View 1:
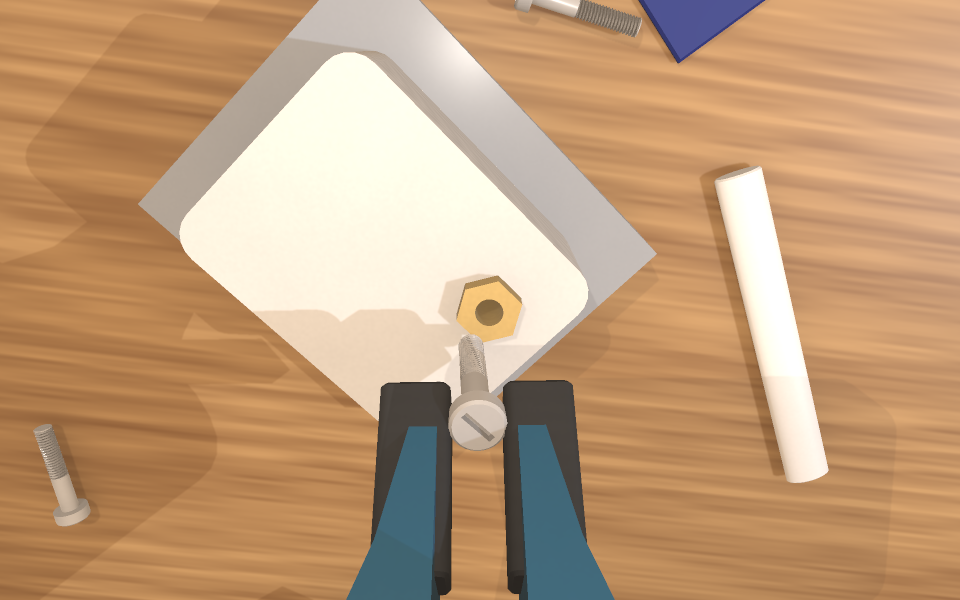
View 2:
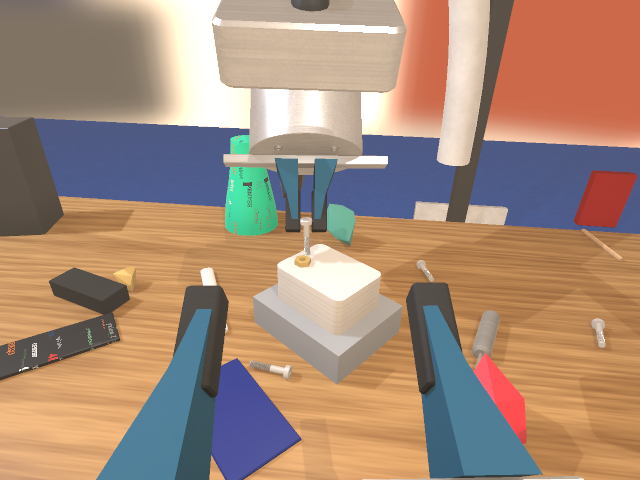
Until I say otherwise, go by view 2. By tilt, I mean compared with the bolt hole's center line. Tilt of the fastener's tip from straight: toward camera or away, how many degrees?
Toward, 3°
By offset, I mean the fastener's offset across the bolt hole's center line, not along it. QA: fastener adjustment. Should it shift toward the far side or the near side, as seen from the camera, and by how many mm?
Near side, 5 mm
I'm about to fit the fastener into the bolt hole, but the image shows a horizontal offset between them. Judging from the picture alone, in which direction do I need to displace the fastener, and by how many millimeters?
Left, 3 mm.
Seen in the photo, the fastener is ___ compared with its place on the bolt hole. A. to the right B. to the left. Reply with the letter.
A
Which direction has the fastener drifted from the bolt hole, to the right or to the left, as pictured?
It has drifted to the right.
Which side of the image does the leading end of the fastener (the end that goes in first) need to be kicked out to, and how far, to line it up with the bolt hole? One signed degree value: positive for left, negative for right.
2°
